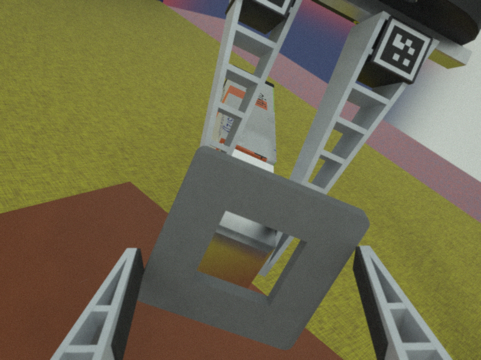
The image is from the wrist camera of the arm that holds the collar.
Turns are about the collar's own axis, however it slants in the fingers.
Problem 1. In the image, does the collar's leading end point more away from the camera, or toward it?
away
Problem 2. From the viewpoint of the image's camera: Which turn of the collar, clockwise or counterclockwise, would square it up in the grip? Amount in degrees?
counterclockwise, 25 deg
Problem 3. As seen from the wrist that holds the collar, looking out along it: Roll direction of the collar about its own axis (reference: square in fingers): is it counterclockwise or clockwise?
clockwise
